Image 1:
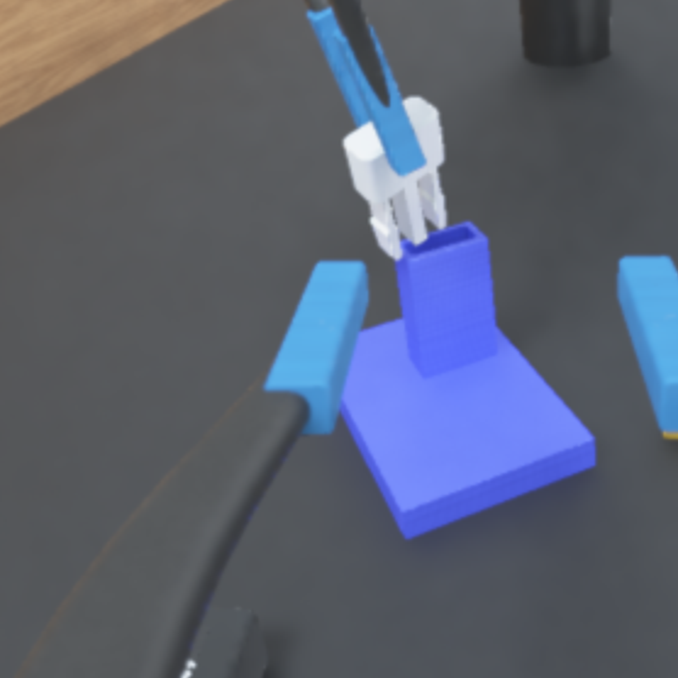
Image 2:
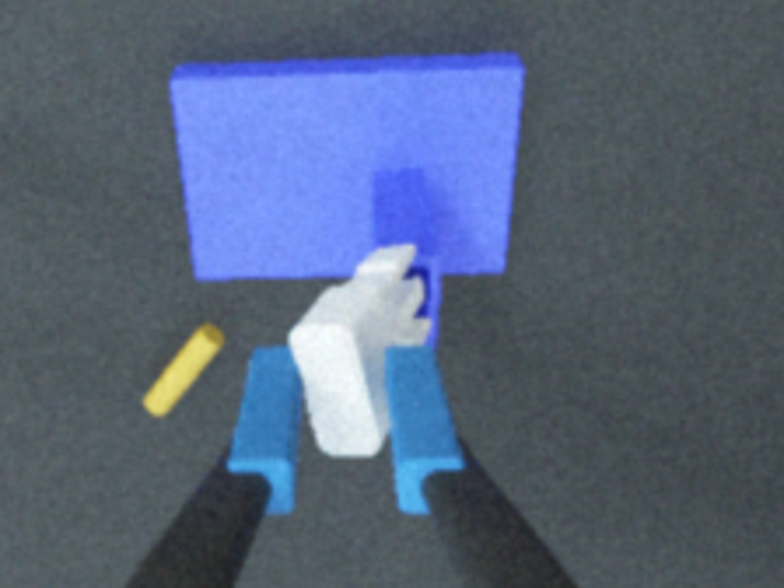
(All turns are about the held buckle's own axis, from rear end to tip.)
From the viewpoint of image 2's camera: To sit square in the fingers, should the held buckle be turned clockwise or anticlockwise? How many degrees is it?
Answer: 13° clockwise

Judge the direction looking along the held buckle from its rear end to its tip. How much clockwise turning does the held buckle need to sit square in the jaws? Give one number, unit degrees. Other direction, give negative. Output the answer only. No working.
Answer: 13

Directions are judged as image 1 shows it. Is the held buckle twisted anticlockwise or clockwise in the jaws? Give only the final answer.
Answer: anticlockwise
